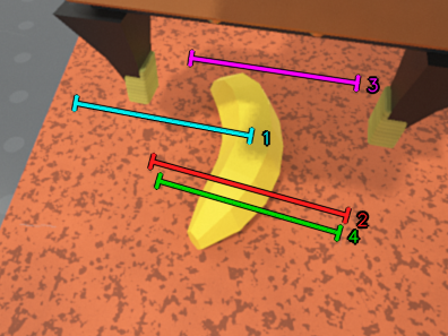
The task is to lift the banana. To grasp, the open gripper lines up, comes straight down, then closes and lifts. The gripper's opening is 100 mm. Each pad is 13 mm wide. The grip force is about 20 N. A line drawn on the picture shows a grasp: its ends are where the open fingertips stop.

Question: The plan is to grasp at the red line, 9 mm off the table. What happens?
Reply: It's held firmly, and lifts cleanly.
